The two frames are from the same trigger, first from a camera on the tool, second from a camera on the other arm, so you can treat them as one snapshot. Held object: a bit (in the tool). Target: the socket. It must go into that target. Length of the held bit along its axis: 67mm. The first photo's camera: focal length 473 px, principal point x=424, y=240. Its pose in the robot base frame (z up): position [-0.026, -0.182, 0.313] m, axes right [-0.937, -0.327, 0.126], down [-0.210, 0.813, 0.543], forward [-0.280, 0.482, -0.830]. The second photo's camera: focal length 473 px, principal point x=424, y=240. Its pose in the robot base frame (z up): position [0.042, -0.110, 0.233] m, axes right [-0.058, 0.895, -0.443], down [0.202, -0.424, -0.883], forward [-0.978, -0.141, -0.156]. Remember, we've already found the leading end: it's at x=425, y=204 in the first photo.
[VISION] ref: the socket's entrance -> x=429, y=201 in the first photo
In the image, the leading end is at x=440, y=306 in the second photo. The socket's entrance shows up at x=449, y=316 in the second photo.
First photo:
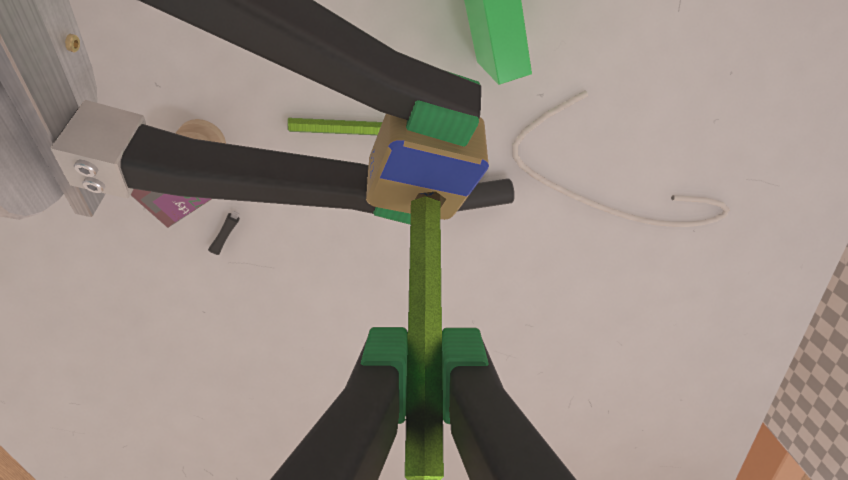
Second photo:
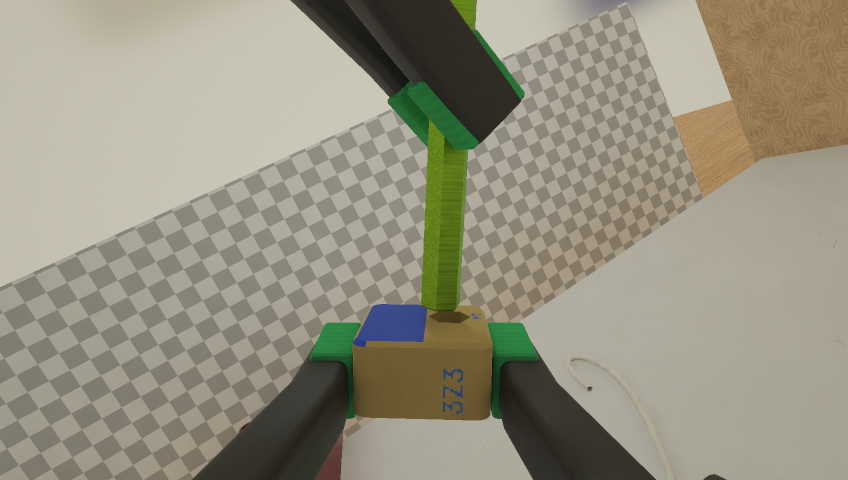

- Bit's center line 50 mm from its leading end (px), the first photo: x=424, y=393
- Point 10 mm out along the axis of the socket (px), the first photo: x=430, y=231
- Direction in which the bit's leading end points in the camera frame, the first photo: [0.01, -0.88, 0.48]
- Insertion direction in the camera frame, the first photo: [-0.01, -0.86, 0.52]
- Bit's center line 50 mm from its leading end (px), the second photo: x=452, y=75
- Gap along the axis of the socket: 3.0 mm
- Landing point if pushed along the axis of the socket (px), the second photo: x=440, y=319
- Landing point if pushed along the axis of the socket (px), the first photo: x=425, y=195
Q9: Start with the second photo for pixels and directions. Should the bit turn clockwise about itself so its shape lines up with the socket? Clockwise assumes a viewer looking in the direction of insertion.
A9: Yes
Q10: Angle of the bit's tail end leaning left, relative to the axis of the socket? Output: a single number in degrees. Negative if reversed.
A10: -2
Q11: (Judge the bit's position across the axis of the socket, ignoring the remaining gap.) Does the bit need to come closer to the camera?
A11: No.
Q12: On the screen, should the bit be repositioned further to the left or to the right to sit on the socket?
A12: It should be repositioned further to the right.
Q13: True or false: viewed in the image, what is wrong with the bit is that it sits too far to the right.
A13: False
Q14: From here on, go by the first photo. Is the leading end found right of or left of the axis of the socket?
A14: Left
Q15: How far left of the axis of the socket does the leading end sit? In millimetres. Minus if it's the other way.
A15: +1.2
